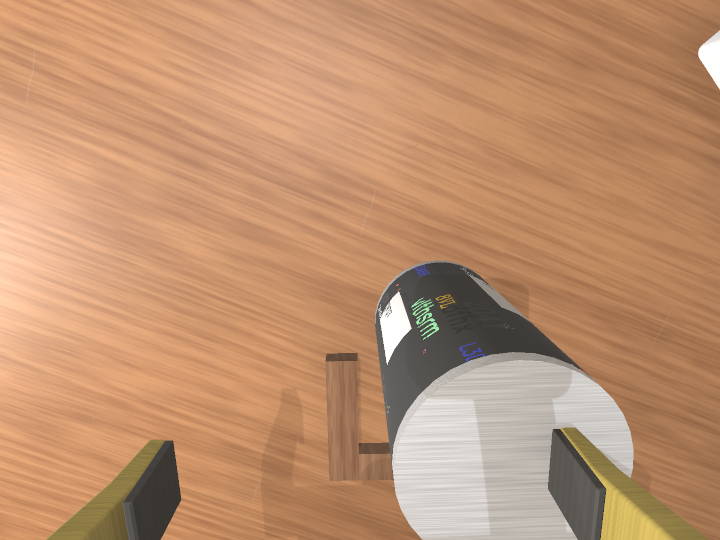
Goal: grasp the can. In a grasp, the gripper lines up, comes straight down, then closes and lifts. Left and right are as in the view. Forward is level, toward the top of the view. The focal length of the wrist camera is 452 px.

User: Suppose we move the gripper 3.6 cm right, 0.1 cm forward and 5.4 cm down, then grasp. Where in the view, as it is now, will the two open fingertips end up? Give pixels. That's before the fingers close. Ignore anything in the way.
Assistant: (330, 370) and (585, 363)

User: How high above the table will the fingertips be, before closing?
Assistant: 7.3 cm

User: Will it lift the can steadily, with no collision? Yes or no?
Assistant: Yes

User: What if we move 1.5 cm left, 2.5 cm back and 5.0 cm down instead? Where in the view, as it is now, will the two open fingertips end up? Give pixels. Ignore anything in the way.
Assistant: (195, 440) and (448, 432)
